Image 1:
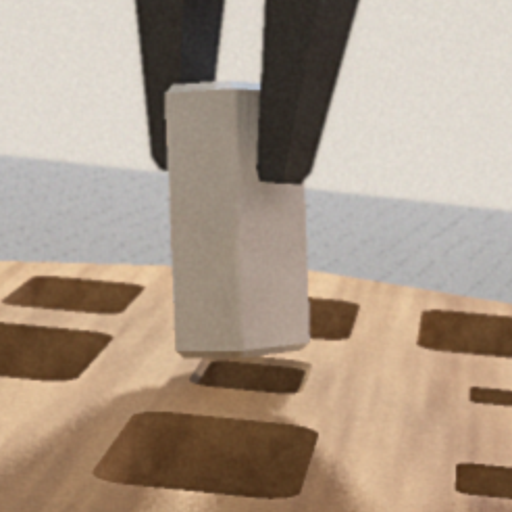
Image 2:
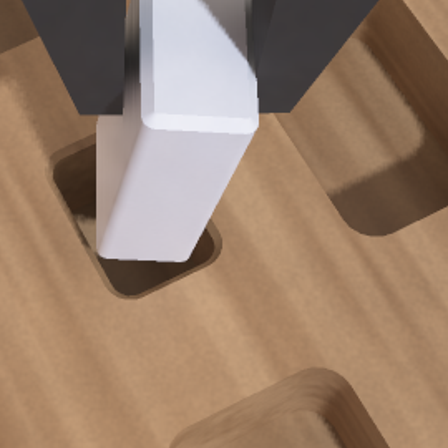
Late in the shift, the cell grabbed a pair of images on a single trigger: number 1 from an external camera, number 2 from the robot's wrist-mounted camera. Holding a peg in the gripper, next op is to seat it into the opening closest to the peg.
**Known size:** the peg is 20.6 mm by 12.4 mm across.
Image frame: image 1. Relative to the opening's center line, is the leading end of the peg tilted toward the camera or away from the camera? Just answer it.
toward

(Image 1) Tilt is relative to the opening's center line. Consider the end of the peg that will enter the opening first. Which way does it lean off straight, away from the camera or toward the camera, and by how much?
Toward the camera, 8°

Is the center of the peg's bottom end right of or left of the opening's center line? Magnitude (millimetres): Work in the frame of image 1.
left, 1.5 mm

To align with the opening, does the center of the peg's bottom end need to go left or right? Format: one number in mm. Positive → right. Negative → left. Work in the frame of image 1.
+1.5

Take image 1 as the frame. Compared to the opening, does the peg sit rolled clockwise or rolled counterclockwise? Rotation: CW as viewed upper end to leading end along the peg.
clockwise
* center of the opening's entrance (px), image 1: (252, 372)
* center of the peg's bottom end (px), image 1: (243, 354)
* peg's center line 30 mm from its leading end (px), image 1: (236, 152)
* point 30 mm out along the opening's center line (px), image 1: (268, 173)
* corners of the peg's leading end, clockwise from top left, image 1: (182, 358), (247, 349), (302, 350), (239, 358)
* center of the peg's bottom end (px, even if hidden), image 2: (141, 191)
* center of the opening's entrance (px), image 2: (132, 206)
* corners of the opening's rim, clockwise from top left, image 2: (45, 162), (142, 118), (222, 251), (121, 299)
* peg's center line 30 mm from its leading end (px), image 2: (182, 84)
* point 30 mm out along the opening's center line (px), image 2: (126, 88)
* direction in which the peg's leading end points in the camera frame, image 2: [-0.10, 0.36, 0.93]
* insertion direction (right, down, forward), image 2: [0.07, 0.42, 0.91]
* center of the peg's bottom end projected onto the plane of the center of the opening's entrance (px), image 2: (141, 201)
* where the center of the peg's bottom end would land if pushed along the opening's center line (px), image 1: (242, 371)
